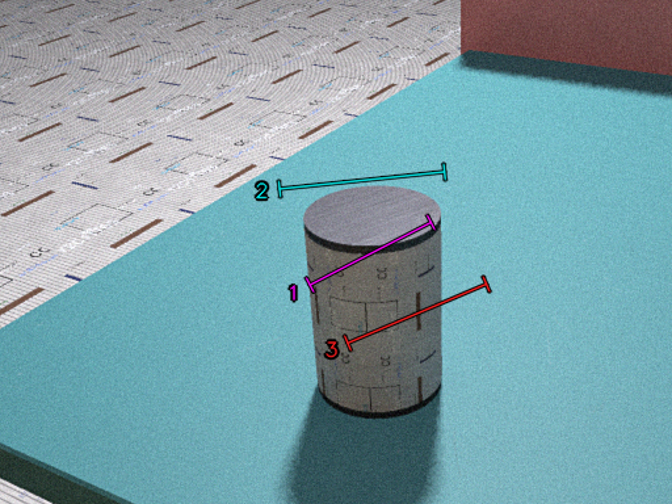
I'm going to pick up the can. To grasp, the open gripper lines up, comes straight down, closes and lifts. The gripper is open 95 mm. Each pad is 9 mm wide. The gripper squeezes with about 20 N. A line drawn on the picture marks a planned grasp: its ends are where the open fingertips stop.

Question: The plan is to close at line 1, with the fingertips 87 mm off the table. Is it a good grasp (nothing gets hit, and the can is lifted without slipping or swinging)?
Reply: Yes.
